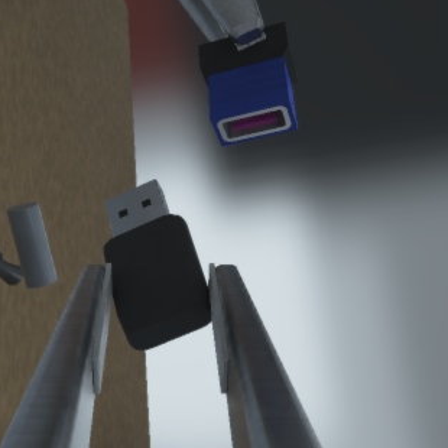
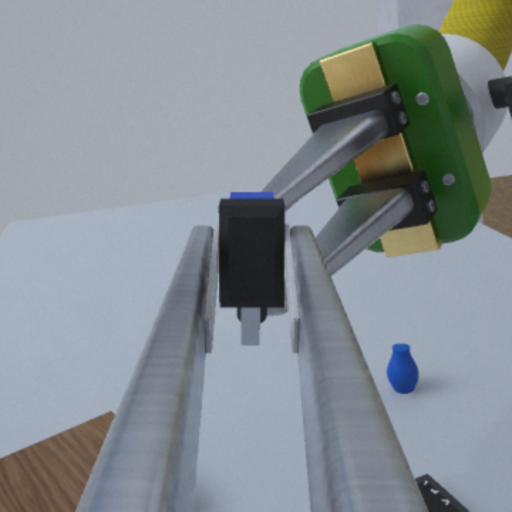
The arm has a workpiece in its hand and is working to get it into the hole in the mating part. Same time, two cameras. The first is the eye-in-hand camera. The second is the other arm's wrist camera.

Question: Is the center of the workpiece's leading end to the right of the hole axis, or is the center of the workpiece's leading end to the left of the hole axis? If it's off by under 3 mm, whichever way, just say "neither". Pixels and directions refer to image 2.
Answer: neither

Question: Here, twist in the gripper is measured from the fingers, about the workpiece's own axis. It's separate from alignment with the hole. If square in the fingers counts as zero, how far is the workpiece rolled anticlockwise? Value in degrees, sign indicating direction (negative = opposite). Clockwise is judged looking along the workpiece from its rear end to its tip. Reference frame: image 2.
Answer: 21.6

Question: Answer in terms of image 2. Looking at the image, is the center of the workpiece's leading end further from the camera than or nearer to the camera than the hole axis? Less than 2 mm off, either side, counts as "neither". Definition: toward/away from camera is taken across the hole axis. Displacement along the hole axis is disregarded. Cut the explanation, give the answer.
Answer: Further

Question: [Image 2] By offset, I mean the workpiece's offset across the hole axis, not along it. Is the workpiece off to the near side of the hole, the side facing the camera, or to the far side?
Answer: far

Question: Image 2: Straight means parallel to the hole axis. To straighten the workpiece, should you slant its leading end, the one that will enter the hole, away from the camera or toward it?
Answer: toward

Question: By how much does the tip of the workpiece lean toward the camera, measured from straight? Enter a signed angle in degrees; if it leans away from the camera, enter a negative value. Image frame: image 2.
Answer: -14.9°
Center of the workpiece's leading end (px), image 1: (133, 195)
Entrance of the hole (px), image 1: (254, 124)
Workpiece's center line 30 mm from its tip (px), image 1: (164, 309)
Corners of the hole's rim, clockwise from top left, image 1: (221, 123), (281, 108), (286, 125), (228, 139)
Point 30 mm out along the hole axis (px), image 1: (264, 243)
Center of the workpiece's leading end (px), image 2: (250, 326)
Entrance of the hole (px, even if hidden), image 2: (251, 229)
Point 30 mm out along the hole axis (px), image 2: (251, 202)
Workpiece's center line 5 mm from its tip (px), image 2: (251, 313)
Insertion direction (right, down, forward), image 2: [0.00, 0.16, -0.99]
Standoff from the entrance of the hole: 12 mm
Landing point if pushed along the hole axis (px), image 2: (250, 346)
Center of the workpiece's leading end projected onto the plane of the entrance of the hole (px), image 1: (135, 153)
